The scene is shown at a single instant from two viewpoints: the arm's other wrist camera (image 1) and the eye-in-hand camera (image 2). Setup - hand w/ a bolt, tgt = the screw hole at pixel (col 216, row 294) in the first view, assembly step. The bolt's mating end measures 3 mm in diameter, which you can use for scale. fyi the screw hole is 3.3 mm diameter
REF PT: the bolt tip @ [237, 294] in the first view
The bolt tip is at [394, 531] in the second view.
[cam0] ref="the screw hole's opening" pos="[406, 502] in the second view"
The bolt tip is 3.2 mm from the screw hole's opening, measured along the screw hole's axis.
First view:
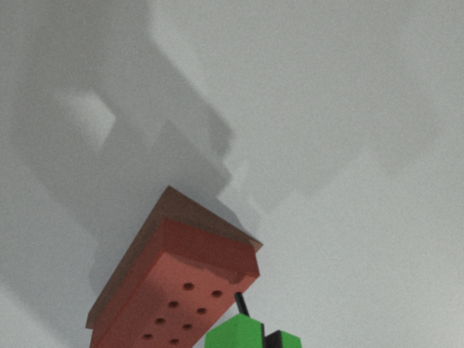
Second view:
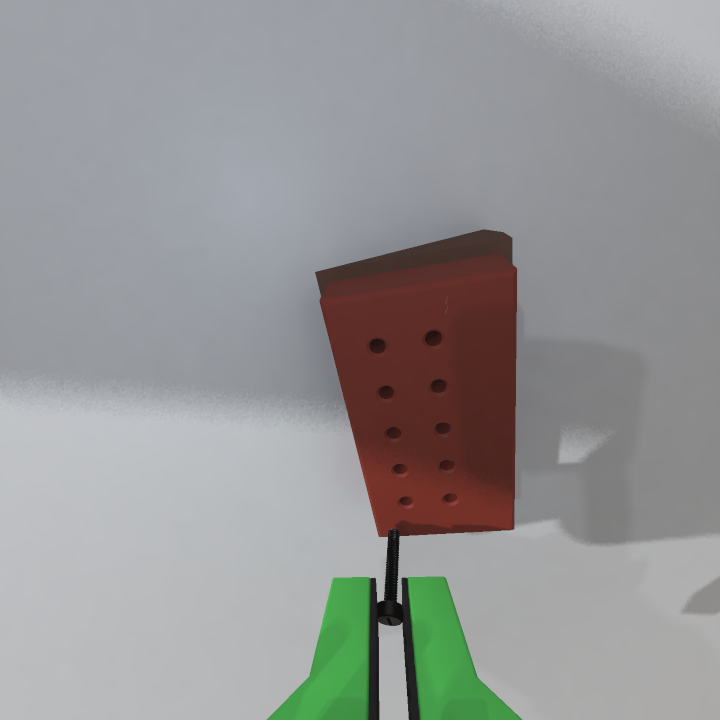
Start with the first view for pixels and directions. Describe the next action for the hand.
Swing the bolt's tail end 8 degrees left and 4 degrees away from the camera, pivoting on its leading end. Move the bolt 7 mm left and 3 mm away from the camera. Then push it straight in.
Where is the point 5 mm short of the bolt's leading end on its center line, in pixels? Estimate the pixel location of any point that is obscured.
[241, 306]
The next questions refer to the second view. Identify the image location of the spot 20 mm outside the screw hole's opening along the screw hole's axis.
[409, 582]
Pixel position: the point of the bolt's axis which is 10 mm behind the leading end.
[391, 573]
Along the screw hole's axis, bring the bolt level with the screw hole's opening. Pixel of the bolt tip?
[394, 521]
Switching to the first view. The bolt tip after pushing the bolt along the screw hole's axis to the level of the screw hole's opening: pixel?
[236, 286]
